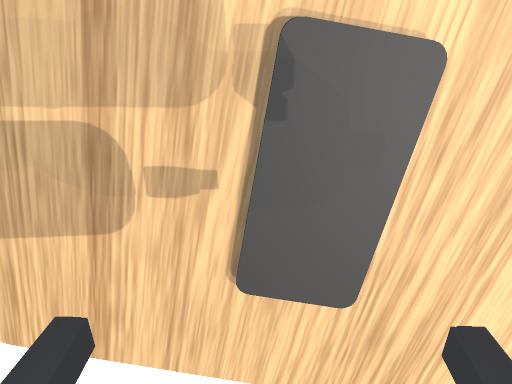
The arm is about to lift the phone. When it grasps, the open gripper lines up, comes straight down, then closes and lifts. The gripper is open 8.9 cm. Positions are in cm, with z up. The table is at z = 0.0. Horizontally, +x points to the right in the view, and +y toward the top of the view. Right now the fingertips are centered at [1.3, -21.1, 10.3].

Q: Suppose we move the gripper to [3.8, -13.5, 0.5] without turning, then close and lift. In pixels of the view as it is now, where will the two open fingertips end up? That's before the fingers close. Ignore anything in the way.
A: [222, 7] and [445, 6]

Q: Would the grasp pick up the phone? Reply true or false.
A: false
